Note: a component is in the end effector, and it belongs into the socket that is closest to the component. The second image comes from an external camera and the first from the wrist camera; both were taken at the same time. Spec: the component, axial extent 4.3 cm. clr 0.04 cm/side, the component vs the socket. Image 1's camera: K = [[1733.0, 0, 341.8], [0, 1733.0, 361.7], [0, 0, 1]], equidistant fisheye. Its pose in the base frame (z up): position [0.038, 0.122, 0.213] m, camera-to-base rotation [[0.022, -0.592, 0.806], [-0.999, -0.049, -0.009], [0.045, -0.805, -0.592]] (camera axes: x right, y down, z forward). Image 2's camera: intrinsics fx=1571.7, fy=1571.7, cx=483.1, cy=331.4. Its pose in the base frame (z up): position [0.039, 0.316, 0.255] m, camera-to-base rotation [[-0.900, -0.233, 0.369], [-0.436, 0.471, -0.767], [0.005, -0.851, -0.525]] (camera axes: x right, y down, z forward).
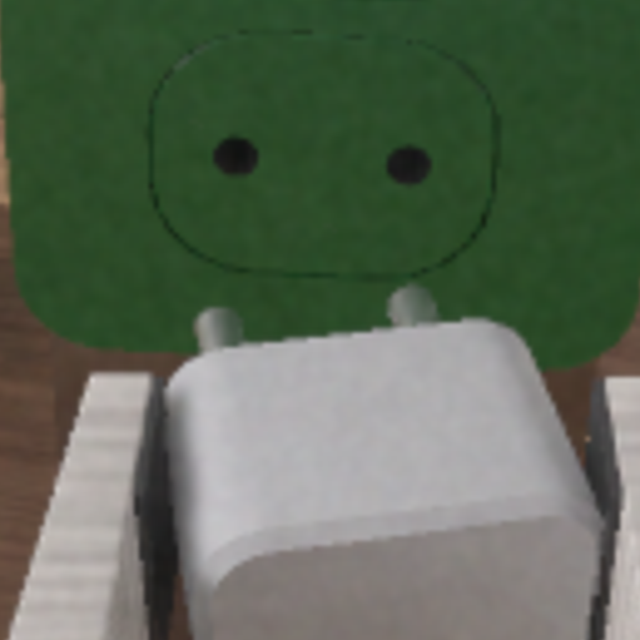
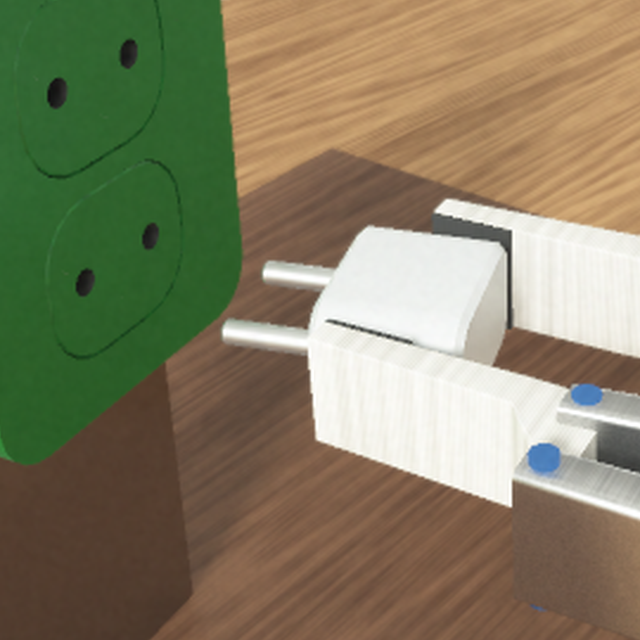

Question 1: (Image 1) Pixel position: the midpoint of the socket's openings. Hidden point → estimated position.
[322, 161]
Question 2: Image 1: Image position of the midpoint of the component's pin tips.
[314, 311]
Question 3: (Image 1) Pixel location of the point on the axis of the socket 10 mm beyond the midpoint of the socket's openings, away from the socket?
[319, 208]
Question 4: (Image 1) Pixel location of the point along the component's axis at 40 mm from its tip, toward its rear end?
[398, 595]
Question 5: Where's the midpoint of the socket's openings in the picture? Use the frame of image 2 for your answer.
[118, 258]
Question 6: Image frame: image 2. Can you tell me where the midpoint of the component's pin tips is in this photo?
[245, 300]
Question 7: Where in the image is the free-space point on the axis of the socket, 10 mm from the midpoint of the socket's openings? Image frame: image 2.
[165, 271]
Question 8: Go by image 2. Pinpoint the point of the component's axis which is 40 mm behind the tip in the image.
[469, 331]
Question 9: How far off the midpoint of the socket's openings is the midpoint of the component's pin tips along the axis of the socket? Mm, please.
26.6 mm
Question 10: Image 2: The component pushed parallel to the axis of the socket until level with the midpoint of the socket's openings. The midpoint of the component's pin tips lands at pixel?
[120, 267]
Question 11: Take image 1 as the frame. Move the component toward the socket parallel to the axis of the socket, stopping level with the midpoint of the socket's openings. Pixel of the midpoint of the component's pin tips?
[322, 174]
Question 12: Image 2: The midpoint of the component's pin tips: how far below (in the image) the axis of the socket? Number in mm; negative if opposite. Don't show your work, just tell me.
1.4
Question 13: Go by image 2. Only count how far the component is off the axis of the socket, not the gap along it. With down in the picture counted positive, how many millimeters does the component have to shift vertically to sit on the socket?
-1.4 mm
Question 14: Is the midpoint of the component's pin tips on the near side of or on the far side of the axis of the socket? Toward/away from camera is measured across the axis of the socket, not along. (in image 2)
Far side
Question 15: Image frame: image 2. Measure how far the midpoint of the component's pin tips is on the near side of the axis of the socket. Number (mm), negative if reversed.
-1.1
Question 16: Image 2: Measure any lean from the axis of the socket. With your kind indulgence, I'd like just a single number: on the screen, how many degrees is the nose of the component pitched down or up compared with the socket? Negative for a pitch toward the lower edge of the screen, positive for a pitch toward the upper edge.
-7°
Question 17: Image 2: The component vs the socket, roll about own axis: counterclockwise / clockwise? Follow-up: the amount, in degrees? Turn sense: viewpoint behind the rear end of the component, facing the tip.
Counterclockwise, 3°
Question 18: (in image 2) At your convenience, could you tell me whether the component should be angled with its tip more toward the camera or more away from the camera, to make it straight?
Away
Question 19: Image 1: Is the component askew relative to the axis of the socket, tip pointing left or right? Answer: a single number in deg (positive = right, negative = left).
-12
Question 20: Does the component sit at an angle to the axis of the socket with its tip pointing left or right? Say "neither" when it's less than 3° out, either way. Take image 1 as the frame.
Left
